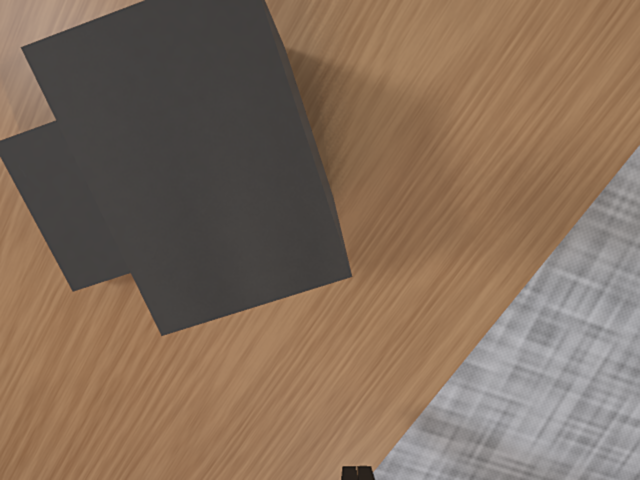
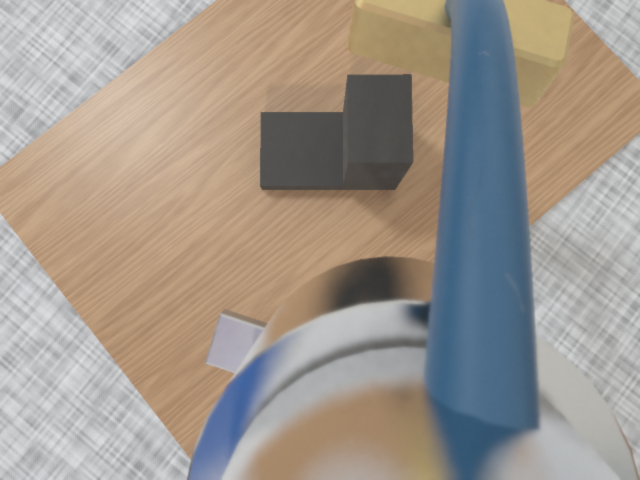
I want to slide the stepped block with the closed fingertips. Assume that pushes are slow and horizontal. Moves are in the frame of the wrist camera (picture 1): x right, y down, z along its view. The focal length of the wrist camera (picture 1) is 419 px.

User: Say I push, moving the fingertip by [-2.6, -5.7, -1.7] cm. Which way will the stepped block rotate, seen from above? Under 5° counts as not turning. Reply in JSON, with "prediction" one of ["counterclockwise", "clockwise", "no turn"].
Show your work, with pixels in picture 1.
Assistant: The push goes from [356, 471] to [239, 242].
In picture 1, it goes mostly up.
The center of mass is at [208, 162]. Projected to the push's height, it's at [198, 167].
The push's line passes through the center of mass.
Pushing up, through the center of mass, slides it with almost no turn.
Answer: {"prediction": "no turn"}

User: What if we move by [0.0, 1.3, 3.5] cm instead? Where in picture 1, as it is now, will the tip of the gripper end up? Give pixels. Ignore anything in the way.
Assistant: [347, 453]
